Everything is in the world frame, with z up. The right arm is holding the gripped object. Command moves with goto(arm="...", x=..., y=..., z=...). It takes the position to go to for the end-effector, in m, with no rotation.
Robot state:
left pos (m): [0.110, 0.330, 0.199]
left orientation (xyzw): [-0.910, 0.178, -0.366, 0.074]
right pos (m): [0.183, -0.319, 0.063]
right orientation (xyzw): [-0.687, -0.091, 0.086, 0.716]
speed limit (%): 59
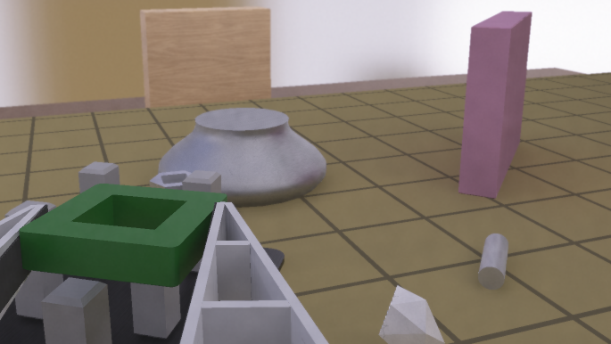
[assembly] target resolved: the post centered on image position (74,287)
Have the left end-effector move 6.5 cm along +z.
goto(arm="left", x=0.110, y=0.330, z=0.264)
